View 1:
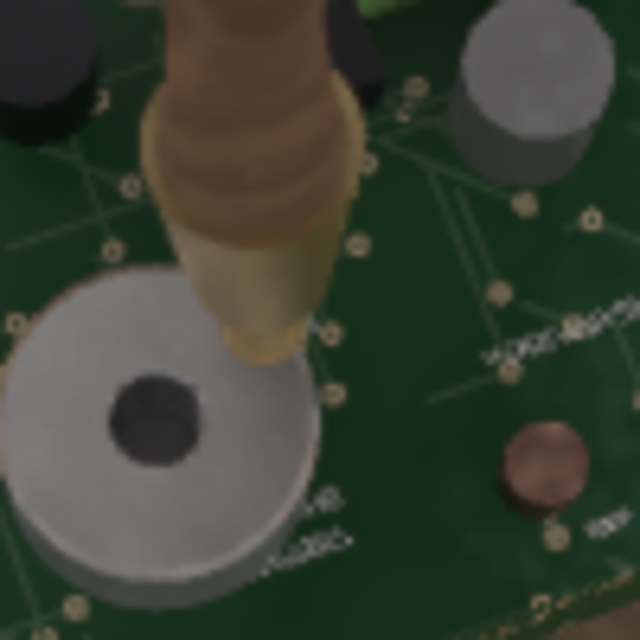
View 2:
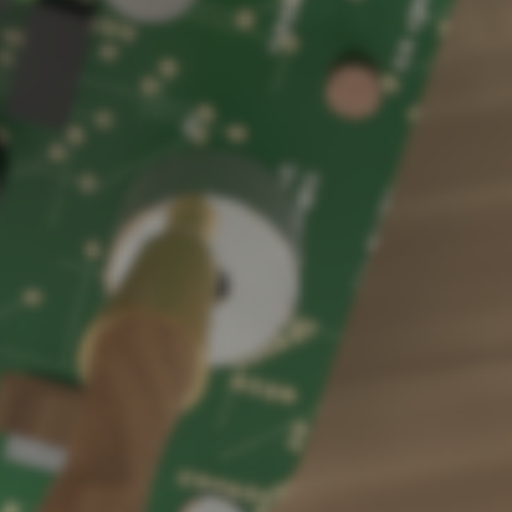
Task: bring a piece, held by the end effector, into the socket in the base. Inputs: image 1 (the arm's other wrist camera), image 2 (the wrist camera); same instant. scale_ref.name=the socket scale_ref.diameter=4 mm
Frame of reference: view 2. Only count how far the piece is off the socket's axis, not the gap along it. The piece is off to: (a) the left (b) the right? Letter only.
a
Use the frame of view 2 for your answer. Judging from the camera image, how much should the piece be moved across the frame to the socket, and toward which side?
1 mm toward the right
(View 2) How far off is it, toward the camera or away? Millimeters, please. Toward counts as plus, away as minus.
+6 mm
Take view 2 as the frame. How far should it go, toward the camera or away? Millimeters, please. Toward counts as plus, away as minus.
-6 mm
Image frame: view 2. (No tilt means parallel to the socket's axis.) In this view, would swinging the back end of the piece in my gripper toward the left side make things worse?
Yes
